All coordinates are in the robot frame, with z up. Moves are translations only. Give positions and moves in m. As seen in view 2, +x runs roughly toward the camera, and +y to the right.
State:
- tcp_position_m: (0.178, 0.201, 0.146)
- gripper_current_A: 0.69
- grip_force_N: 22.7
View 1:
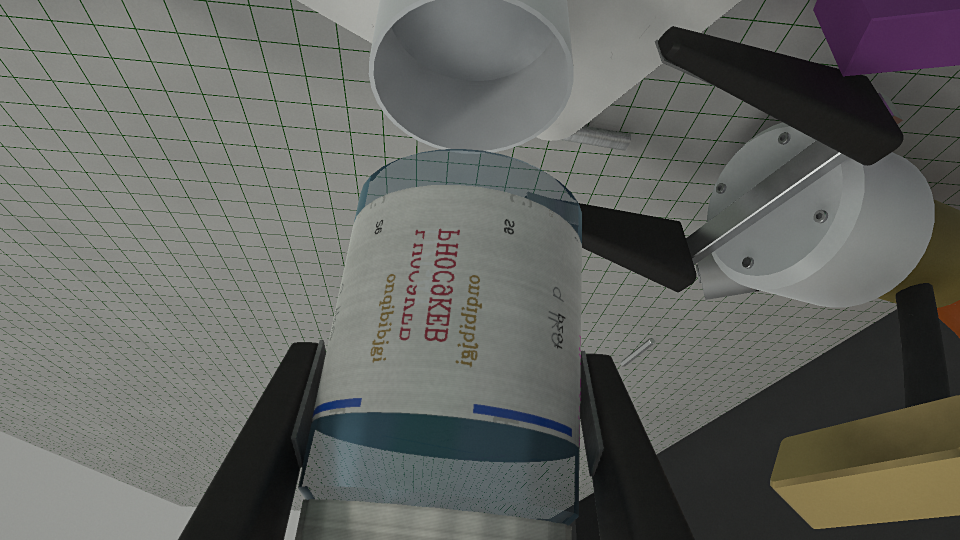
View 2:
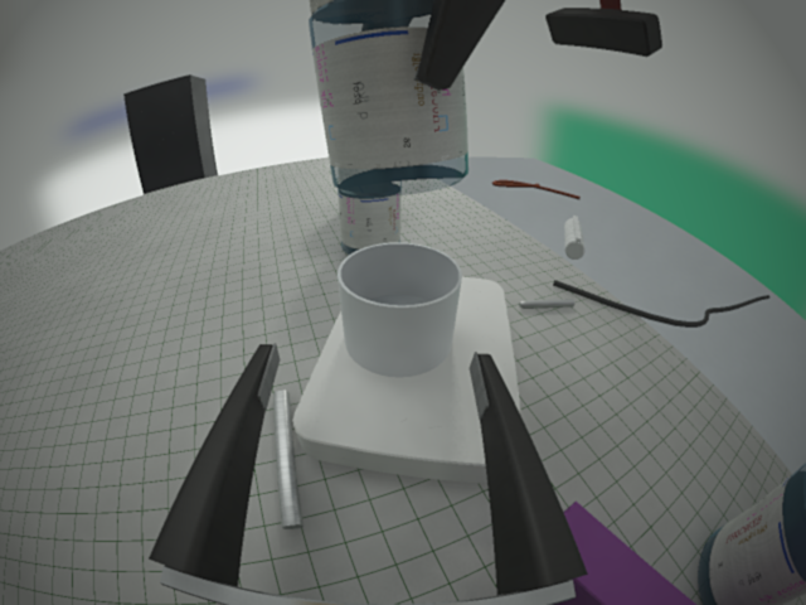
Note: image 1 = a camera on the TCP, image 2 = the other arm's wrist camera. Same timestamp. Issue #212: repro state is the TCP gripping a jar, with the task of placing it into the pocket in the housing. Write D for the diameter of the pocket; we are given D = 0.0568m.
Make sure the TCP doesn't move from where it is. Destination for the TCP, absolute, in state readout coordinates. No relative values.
(0.178, 0.201, 0.146)

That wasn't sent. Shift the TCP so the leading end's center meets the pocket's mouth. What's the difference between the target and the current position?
(-0.002, 0.000, -0.046)

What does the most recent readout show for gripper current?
0.69 A
